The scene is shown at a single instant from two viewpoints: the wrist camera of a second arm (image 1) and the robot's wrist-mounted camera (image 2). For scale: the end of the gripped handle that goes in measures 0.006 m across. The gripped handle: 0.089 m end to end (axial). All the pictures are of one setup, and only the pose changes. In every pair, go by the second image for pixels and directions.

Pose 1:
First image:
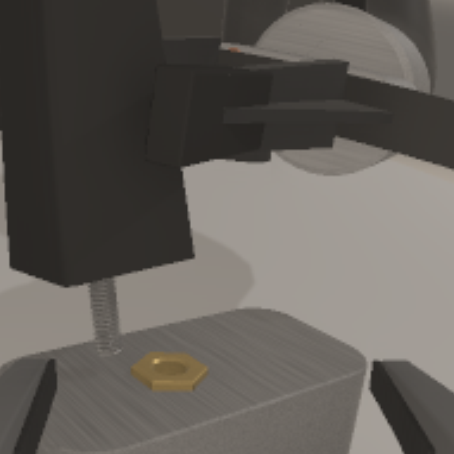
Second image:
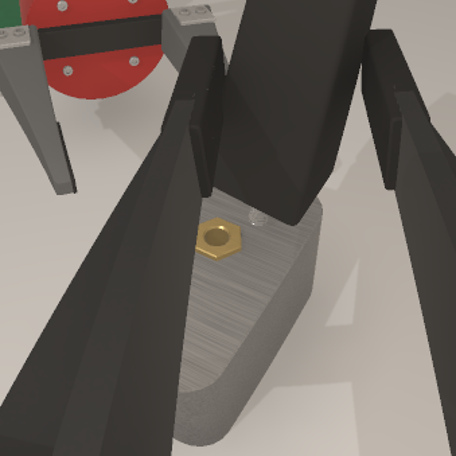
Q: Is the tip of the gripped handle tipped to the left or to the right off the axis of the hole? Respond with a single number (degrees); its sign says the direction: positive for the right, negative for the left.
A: -9

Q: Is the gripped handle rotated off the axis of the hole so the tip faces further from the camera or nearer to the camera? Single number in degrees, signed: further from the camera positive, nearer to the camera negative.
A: +1

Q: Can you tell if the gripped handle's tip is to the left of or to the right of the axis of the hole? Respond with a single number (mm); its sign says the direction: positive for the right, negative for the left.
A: +12.6
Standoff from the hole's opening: 2.4 mm

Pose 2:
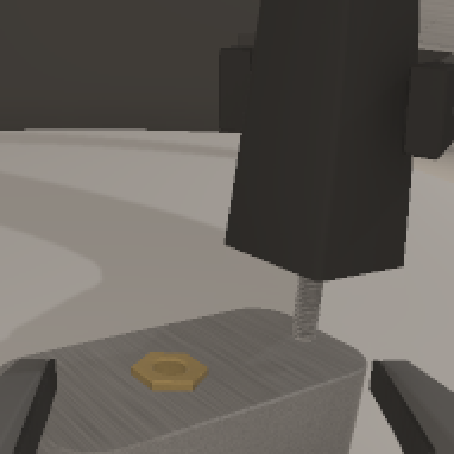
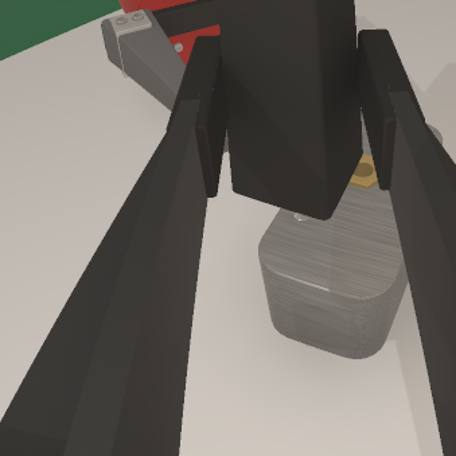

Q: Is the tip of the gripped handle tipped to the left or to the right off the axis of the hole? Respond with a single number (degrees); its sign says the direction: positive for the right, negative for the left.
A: 0

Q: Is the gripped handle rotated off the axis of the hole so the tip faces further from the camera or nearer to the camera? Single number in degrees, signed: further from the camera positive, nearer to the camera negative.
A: 0

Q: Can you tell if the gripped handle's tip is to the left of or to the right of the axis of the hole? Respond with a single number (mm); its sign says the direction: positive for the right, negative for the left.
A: -20.4
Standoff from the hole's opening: 4.7 mm

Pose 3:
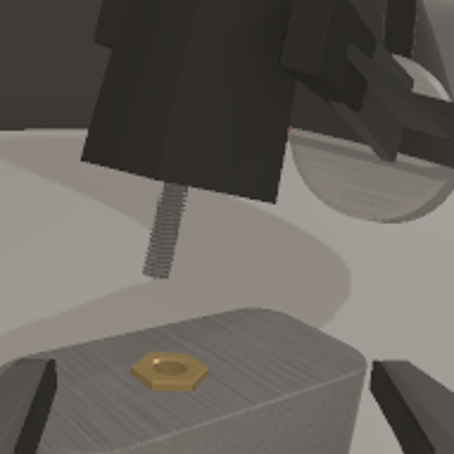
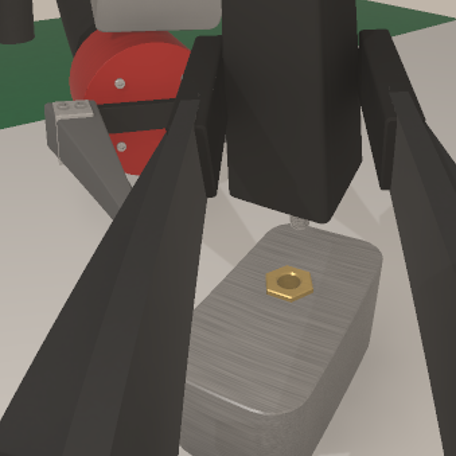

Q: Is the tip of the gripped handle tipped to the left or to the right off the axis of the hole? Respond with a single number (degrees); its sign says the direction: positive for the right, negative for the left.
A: +3

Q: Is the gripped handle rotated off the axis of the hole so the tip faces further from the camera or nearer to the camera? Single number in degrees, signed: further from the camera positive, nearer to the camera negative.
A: +12

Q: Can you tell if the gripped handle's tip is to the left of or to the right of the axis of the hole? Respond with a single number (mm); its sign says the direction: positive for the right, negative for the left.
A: +2.7
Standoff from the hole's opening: 20.9 mm
